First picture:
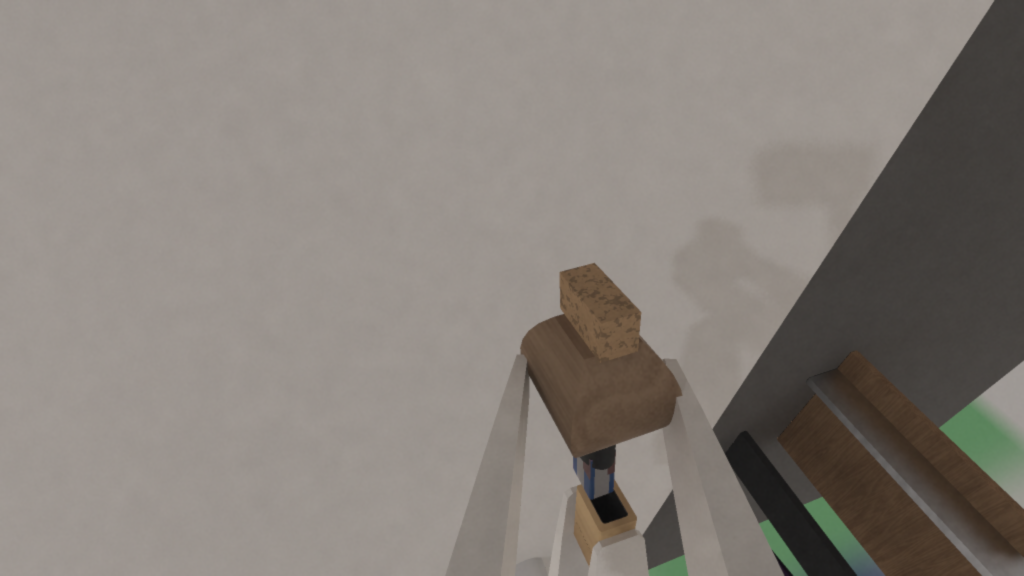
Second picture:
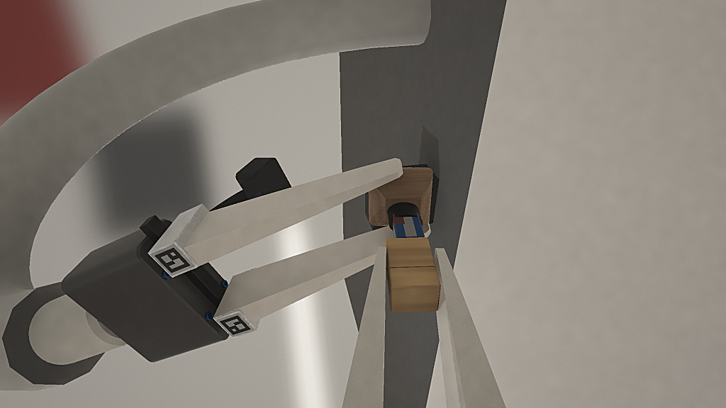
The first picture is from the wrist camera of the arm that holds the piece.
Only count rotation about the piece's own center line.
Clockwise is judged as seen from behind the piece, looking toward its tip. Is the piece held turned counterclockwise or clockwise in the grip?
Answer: Counterclockwise

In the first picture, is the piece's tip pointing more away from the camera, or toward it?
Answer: Away

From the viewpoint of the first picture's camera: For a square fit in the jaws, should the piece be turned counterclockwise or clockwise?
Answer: Clockwise

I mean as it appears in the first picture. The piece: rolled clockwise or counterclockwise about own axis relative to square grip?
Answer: Counterclockwise

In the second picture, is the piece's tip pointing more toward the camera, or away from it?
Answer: Toward
